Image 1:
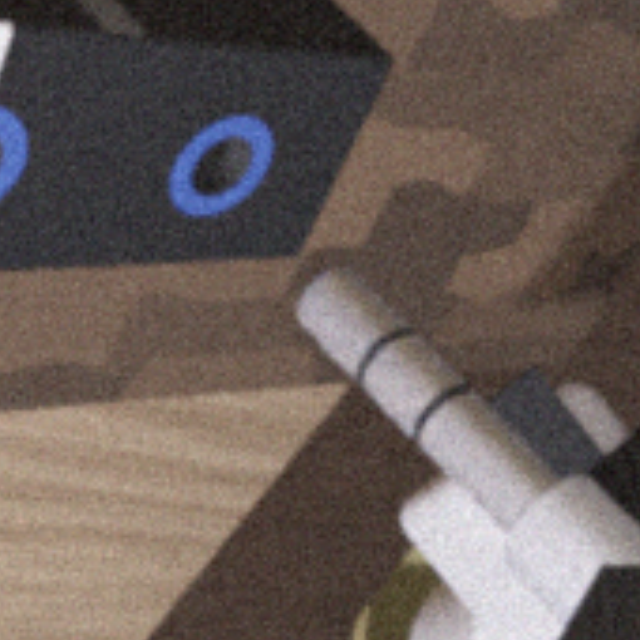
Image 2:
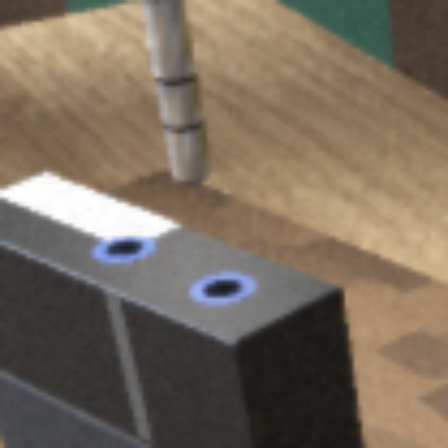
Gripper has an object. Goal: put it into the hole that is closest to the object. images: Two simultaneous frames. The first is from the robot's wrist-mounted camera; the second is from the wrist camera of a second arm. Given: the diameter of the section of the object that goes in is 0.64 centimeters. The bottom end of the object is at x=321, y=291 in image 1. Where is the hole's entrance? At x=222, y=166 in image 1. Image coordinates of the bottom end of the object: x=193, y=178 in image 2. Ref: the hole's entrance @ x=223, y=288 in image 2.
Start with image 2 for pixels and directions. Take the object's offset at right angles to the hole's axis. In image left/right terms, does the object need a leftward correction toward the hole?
No
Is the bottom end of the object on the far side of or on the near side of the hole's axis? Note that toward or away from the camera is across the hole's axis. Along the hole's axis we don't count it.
Far side
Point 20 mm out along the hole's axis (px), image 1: x=353, y=303
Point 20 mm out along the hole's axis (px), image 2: x=202, y=176
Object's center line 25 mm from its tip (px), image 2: x=167, y=23
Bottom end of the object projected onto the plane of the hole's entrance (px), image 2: x=213, y=282
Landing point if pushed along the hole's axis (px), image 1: x=198, y=161
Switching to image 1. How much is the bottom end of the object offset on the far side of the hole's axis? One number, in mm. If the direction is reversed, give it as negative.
-2.8
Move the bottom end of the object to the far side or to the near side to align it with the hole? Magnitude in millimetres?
Far side, 2.8 mm
